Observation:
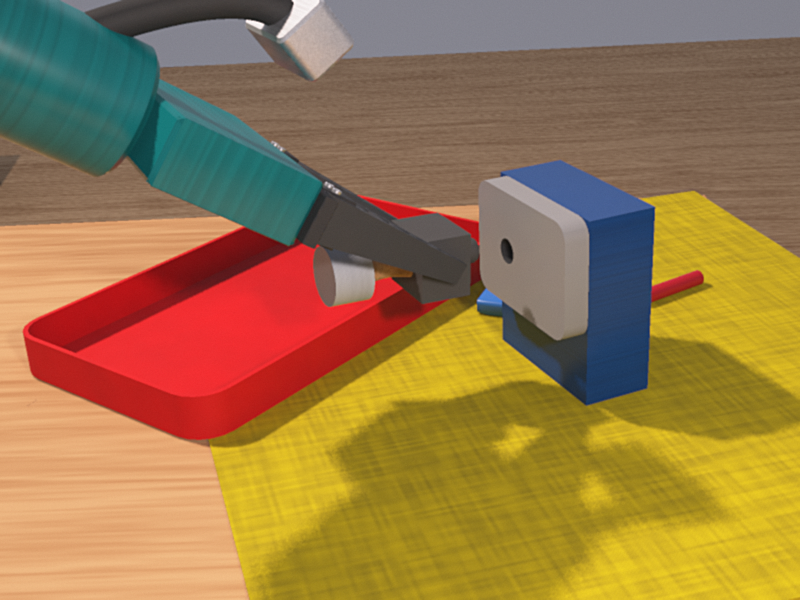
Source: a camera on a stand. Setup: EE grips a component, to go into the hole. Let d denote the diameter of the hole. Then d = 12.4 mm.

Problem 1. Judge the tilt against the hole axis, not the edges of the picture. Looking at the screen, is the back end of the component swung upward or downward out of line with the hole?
upward
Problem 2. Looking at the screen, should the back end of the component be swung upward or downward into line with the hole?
downward
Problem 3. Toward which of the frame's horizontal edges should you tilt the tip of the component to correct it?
Toward the top edge
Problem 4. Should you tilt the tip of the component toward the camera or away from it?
toward
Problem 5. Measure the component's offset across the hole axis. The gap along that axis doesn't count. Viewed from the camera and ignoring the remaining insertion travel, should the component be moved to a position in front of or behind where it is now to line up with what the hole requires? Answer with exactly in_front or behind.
behind
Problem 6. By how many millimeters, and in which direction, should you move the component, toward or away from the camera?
2.2 mm away from the camera
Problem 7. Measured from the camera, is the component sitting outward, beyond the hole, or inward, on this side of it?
Inward
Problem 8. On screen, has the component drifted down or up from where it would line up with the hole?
Up
